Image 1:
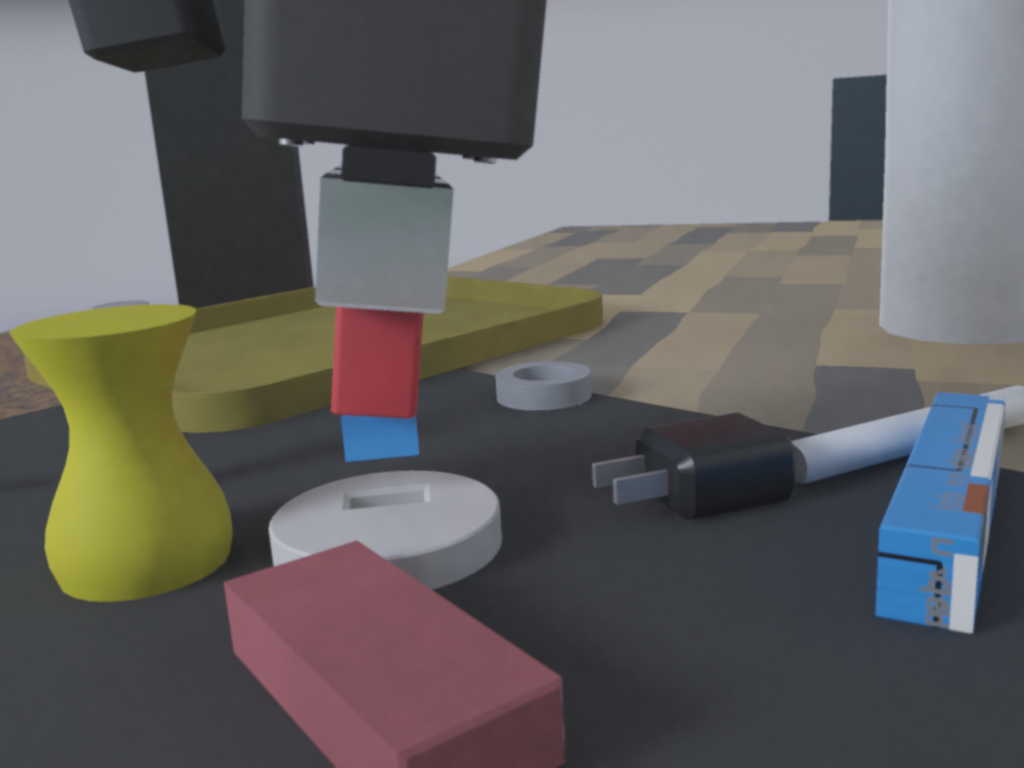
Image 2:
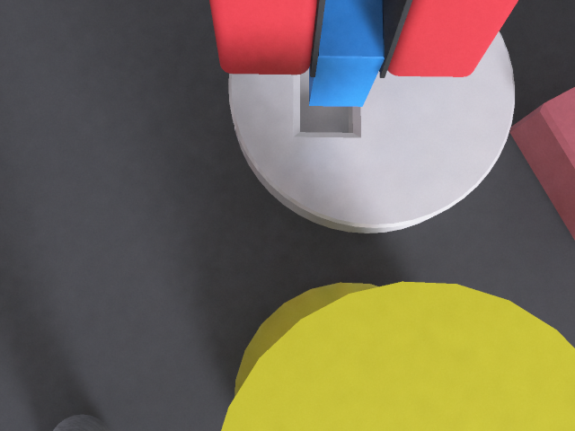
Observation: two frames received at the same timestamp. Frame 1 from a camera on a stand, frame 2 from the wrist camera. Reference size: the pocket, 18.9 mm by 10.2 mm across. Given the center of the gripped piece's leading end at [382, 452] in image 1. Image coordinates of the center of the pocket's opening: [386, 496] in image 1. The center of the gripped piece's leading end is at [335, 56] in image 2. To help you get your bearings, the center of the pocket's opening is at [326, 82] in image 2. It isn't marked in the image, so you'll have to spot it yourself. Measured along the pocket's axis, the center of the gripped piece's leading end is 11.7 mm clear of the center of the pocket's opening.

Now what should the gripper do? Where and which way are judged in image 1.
It's lined up and straight, so guide it straight in.

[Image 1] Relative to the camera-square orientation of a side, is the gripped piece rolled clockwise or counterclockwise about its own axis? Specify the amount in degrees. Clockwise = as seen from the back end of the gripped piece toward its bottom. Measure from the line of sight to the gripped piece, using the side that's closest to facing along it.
clockwise, 2.0°
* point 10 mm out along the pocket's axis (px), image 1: [383, 458]
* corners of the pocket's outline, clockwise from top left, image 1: [349, 492], [423, 485], [424, 500], [347, 507]
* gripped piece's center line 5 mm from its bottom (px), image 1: [380, 433]
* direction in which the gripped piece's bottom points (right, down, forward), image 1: [0.06, 0.97, 0.25]
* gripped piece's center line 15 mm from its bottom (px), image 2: [346, 13]
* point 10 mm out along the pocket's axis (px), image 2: [332, 61]
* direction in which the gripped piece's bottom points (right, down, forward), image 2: [-0.02, 0.14, 0.99]
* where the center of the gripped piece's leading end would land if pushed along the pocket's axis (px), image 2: [329, 82]
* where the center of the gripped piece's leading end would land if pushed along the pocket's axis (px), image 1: [386, 496]

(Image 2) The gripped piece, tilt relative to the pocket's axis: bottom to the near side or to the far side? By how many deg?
0.0°

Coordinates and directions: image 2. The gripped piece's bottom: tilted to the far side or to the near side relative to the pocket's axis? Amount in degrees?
0.0°

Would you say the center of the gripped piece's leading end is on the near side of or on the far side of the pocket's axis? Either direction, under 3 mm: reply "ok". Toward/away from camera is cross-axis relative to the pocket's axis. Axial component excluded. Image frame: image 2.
ok
